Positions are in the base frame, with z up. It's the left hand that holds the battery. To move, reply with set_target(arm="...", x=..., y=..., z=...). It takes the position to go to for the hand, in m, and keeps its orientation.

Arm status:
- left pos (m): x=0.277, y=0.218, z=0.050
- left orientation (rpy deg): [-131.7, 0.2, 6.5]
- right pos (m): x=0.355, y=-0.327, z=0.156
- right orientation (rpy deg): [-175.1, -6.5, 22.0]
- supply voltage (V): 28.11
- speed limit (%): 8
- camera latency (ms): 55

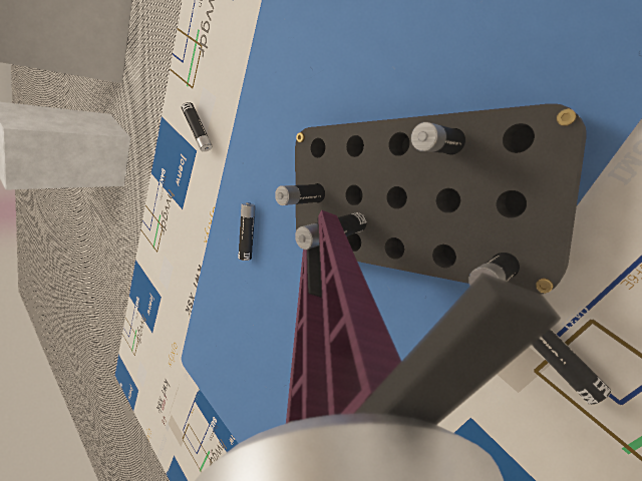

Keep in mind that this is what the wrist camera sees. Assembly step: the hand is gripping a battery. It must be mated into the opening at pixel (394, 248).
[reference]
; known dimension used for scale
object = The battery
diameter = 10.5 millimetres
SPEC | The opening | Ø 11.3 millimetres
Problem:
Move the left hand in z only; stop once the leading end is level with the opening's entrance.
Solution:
set_target(arm="left", x=0.277, y=0.218, z=0.047)

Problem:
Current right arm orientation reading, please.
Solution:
[-175.1, -6.5, 22.0]
